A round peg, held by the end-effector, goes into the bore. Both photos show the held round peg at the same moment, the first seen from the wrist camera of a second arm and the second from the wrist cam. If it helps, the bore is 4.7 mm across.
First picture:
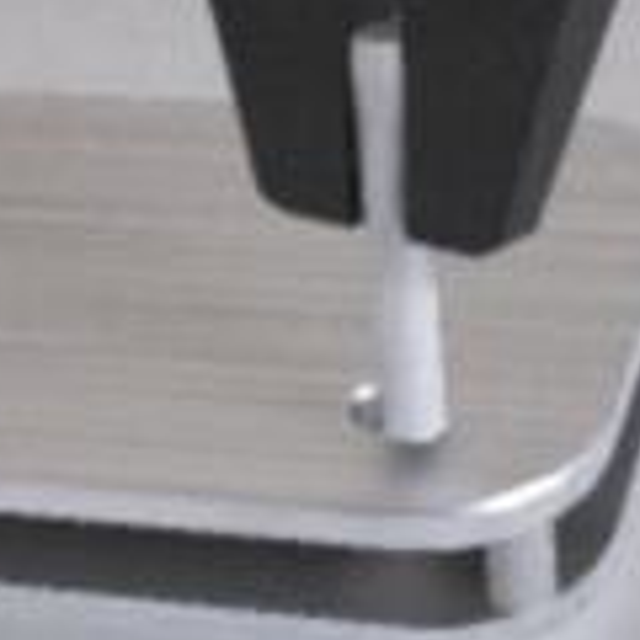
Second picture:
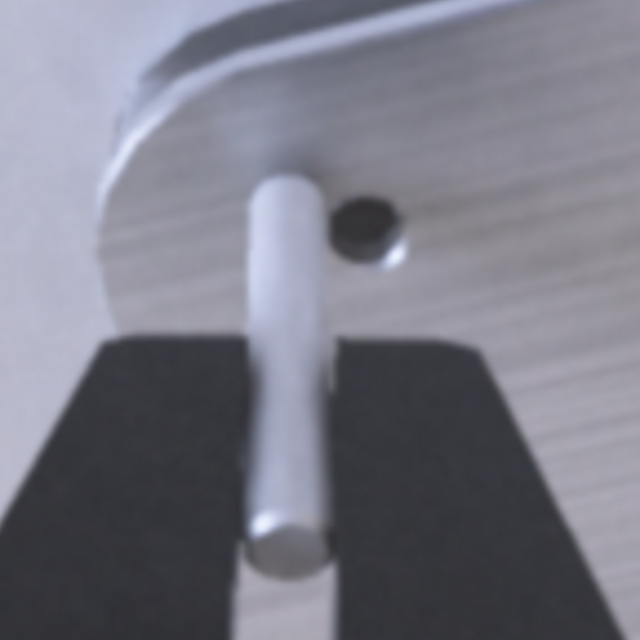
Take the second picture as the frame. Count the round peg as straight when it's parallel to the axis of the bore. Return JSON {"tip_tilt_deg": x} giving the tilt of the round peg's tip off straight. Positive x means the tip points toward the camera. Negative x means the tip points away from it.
{"tip_tilt_deg": 5}
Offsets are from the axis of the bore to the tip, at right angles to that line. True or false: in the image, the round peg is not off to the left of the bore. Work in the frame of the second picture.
False
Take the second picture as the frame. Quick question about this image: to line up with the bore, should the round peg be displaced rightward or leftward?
It should be displaced rightward.
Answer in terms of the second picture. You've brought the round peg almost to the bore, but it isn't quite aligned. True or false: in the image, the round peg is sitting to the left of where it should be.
True
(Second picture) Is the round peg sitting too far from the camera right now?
No
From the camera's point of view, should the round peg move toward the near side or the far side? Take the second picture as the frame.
Toward the far side.
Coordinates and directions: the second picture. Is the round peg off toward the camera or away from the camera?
toward the camera
